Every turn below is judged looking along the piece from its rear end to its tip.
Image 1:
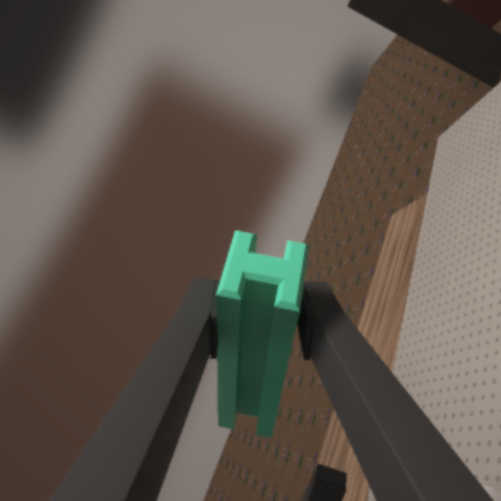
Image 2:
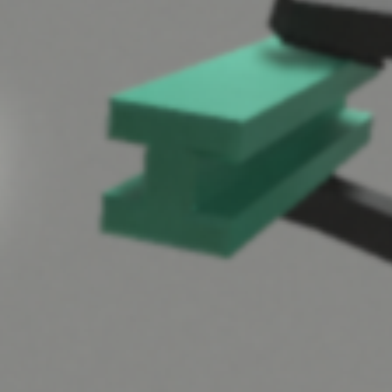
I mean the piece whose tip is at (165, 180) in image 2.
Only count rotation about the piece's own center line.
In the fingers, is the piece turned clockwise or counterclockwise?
clockwise
